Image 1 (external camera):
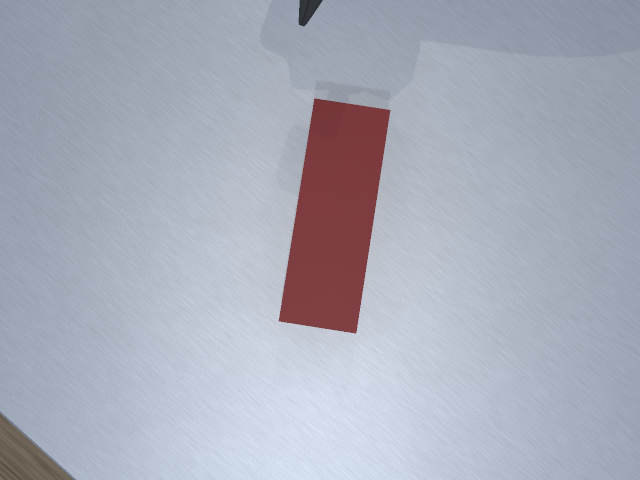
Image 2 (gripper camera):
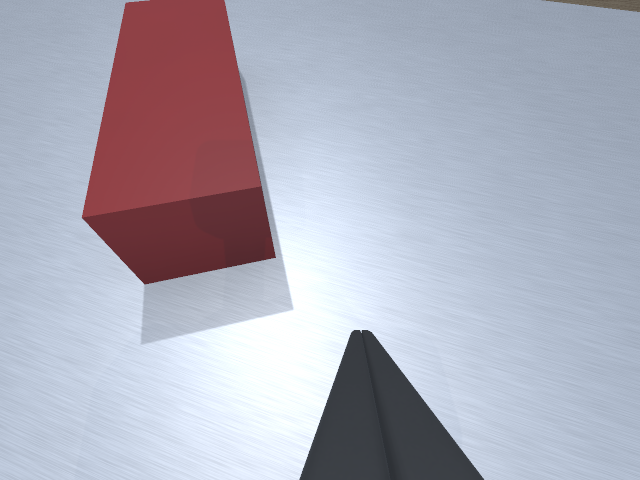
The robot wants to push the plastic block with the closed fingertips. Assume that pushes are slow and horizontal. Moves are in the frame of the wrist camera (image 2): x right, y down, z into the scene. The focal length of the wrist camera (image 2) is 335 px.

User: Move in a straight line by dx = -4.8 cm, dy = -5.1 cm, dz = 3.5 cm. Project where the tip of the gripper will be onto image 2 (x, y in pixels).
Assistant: [216, 169]

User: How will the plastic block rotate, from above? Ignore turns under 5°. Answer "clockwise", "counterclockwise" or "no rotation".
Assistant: no rotation

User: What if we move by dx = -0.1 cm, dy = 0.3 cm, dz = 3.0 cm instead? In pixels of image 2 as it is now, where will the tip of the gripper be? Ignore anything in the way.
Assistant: [346, 319]
